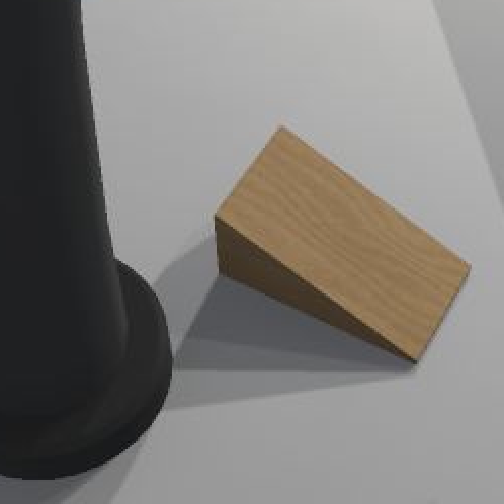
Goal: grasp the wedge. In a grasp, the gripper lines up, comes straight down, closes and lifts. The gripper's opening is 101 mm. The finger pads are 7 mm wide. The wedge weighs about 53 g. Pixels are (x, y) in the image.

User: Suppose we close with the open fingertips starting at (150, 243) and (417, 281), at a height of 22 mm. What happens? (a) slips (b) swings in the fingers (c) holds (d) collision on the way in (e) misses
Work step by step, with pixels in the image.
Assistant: Way in: clear.
The fingers overlap it by 12 mm from their tips.
They meet a corner or a slope.
That's too steep for friction to hold.
Answer: a
